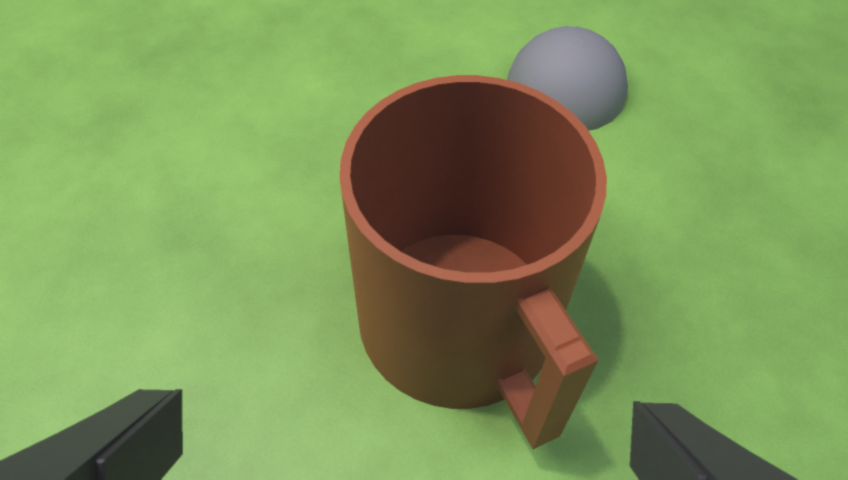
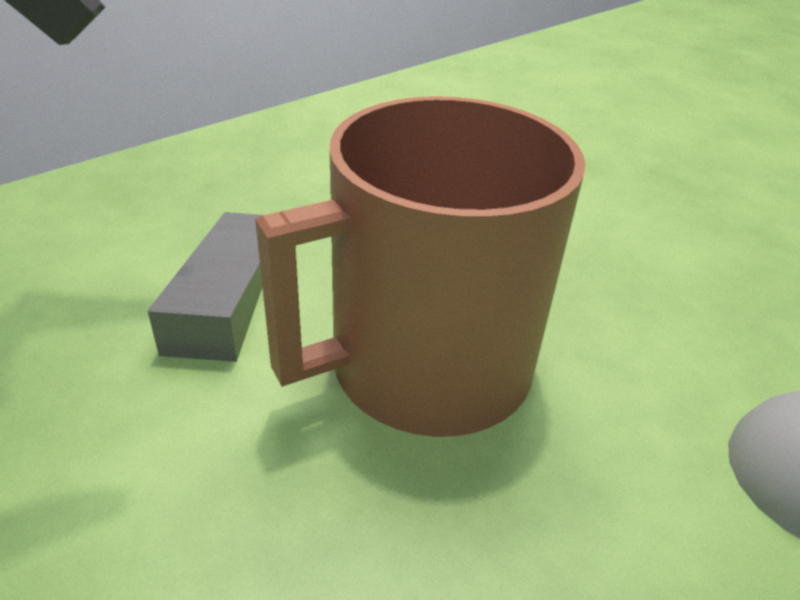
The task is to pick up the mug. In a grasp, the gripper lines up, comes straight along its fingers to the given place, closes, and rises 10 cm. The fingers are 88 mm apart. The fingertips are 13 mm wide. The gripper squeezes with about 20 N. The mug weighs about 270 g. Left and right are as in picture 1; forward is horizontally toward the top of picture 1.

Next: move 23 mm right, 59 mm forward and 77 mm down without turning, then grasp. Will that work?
Yes.

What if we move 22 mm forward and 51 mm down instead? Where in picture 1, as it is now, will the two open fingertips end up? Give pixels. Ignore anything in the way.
[247, 409] and [570, 418]

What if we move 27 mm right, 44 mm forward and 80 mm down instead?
[357, 377] and [631, 384]
